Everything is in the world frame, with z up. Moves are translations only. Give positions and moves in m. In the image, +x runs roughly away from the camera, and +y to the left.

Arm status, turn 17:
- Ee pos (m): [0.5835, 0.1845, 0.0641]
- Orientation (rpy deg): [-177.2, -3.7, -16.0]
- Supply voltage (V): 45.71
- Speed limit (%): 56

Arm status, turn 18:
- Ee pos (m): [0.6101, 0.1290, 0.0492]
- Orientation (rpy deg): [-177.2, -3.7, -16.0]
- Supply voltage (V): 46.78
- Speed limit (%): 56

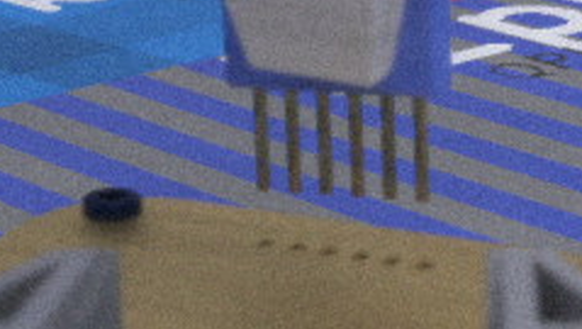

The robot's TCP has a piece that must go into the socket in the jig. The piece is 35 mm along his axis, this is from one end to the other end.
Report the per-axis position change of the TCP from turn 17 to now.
[0.0266, -0.0555, -0.0149]

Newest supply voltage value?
46.78 V

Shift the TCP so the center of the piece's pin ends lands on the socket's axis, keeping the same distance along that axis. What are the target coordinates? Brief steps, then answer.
Now at [0.6101, 0.1290, 0.0492]
Move by [-0.0001, 0.0000, 0.0000]
x: 0.6101 - 0.0001 = 0.6100
y: 0.1290 + 0.0000 = 0.1290
z: 0.0492 + 0.0000 = 0.0492
So: [0.6100, 0.1290, 0.0492]
